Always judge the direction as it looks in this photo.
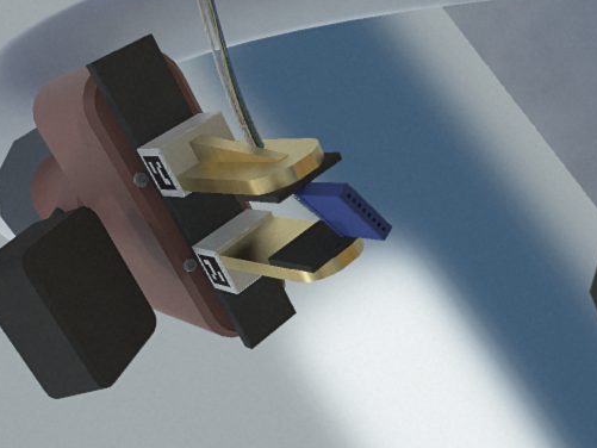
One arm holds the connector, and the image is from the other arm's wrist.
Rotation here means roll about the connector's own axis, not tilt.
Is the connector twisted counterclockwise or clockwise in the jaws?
Counterclockwise
